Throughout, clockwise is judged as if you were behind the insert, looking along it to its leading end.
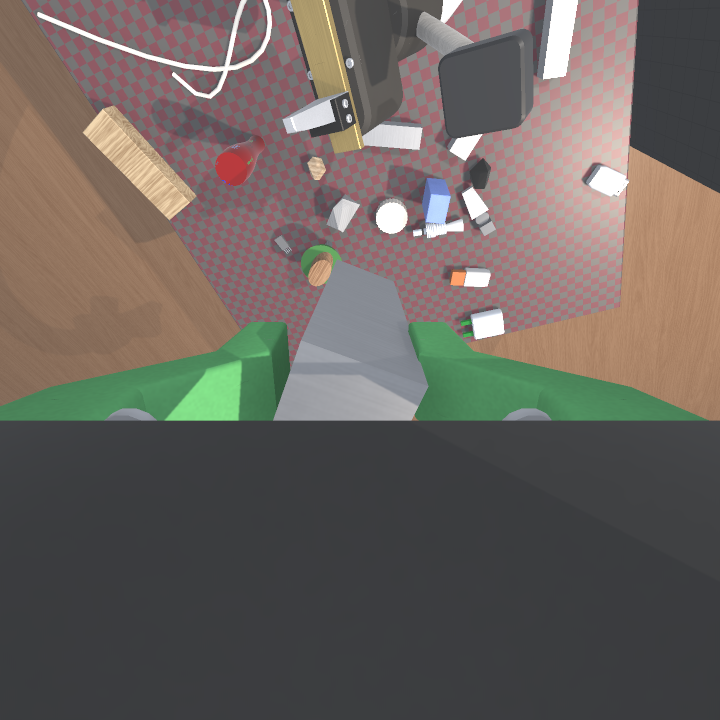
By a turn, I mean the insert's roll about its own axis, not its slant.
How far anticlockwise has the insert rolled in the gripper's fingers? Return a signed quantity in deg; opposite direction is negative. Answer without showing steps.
-21
